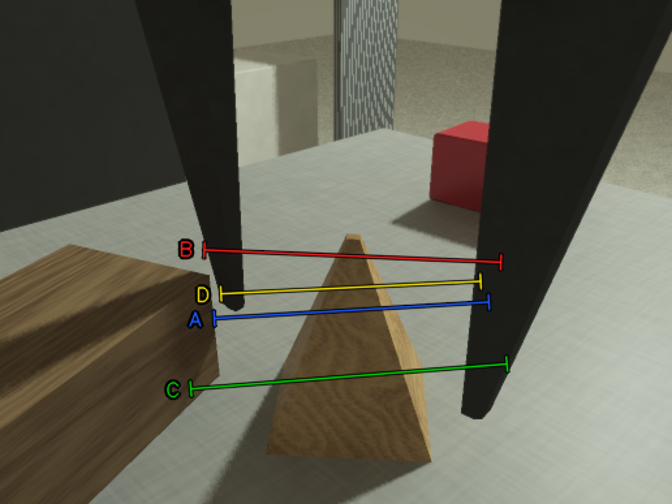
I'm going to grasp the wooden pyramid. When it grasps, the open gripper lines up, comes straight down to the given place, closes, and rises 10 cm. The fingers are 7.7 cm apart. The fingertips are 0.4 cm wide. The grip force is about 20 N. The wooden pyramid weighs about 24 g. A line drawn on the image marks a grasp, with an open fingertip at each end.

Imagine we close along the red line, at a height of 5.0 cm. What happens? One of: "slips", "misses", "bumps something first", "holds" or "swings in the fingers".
holds
